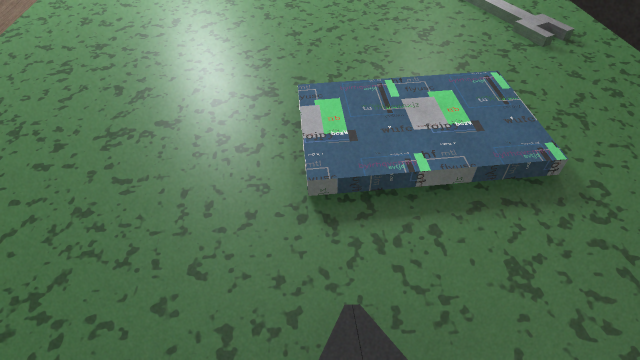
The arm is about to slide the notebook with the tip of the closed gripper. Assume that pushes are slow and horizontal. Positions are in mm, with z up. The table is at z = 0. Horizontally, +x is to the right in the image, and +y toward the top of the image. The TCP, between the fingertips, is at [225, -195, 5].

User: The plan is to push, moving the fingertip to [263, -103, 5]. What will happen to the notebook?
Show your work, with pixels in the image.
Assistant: The push goes from [352, 311] to [410, 149].
In the image, it goes mostly up.
The center of mass is at [415, 125].
The push's line passes through the center of mass.
Pushing up, through the center of mass, slides it with almost no turn.
Answer: It slides along with almost no turn.

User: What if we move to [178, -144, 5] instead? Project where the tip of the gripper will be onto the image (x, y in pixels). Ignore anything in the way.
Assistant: [247, 210]

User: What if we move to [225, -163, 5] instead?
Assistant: [347, 243]
